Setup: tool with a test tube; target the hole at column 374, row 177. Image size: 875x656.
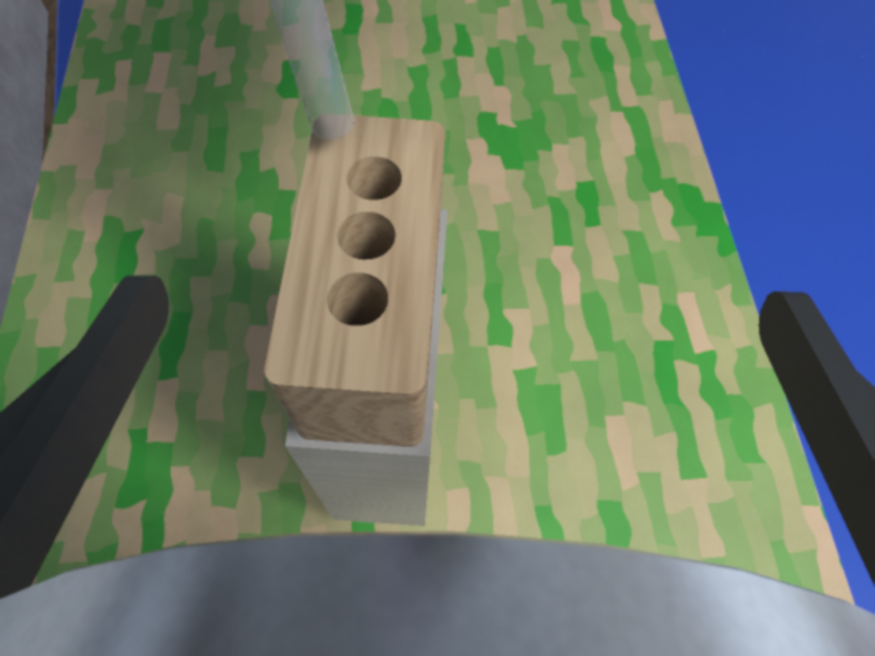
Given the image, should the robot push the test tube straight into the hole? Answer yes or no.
No. Swing the test tube's top 7° to the right and 16° toward the viewer, pivoting on its tip. Shift the test tube 8.0 mm to the right and 10.0 mm toward the viewer. Then guide it straight in.
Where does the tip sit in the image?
[334, 128]
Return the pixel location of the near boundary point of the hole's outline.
[377, 200]
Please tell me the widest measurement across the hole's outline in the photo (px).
56 px
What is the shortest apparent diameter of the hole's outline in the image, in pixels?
44 px
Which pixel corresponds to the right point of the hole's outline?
[401, 175]
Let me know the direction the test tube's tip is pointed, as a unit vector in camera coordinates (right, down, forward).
[0.14, 0.65, 0.75]
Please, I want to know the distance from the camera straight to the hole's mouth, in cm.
15.9 cm
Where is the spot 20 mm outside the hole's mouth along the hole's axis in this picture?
[368, 116]
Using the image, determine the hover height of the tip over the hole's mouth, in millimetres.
7.1 mm
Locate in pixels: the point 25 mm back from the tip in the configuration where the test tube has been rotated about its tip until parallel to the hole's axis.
[319, 39]
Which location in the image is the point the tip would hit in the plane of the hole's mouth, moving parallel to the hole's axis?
[337, 149]
